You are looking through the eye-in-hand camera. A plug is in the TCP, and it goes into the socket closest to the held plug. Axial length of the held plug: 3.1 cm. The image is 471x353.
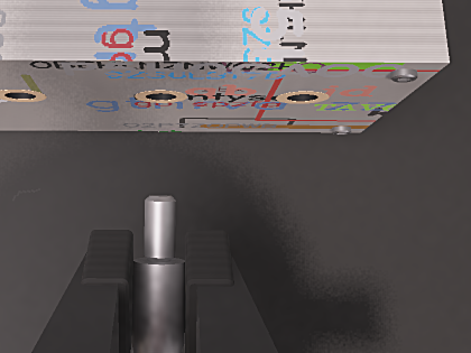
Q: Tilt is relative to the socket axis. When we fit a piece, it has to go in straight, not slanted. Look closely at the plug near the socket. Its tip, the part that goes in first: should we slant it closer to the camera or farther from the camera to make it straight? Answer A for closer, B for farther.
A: B
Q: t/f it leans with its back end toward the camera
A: false
